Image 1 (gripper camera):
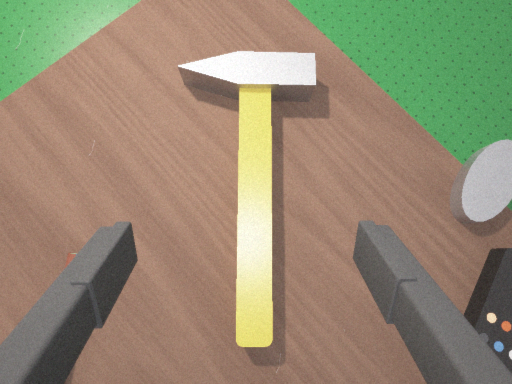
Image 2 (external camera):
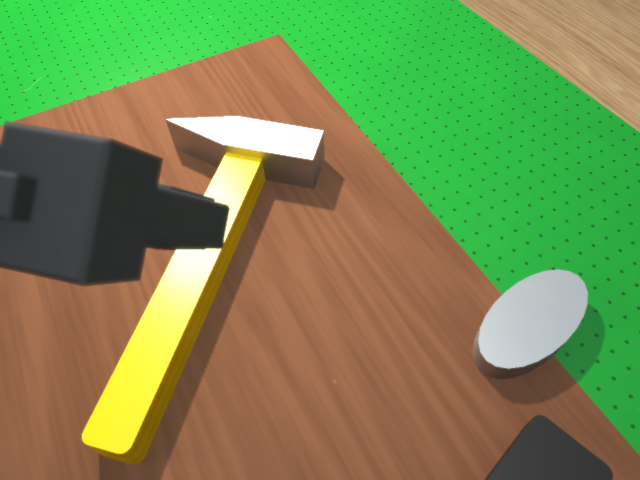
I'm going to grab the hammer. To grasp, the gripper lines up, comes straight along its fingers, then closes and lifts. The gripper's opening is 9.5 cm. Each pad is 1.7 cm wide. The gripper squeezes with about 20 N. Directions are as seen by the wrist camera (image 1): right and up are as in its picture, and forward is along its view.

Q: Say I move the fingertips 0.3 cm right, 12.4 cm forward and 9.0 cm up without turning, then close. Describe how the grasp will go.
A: It's held firmly, and lifts cleanly.

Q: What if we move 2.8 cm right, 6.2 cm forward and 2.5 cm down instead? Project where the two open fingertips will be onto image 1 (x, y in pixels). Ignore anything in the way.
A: [217, 265] and [367, 264]

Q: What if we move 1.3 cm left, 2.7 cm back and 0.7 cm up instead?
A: [67, 232] and [342, 230]
